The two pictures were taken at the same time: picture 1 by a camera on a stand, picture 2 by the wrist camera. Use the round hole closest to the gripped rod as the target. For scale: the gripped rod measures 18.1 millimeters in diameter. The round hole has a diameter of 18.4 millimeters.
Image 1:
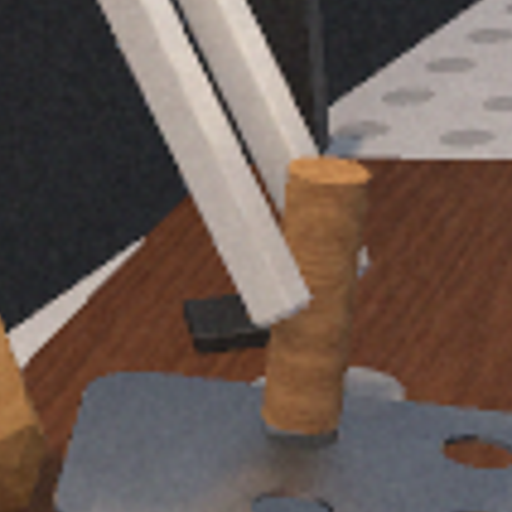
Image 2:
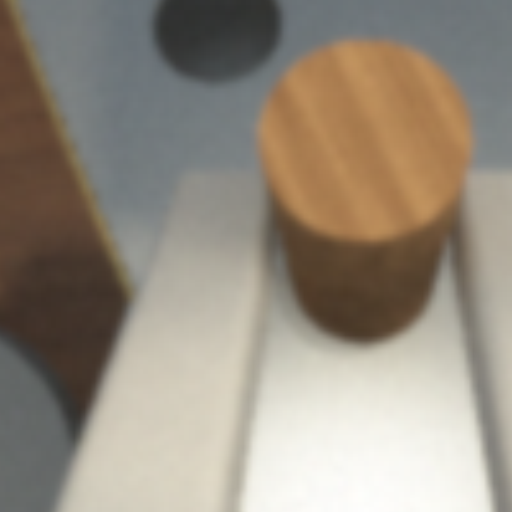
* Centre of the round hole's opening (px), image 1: (300, 431)
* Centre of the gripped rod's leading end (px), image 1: (301, 417)
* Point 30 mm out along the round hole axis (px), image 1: (314, 310)
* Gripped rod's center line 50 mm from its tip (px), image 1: (324, 211)
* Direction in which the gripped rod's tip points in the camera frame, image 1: [-0.12, 0.90, 0.41]
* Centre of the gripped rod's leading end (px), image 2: (363, 275)
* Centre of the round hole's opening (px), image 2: (347, 286)
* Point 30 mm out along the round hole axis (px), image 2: (345, 235)
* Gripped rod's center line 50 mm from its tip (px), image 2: (364, 168)
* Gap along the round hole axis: 4.4 mm
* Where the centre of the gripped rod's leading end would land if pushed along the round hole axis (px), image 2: (363, 282)
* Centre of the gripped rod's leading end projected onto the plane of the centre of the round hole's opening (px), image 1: (299, 435)
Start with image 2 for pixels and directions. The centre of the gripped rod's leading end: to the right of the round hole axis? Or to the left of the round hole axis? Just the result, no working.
Right
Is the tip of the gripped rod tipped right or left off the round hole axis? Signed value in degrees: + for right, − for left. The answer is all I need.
0
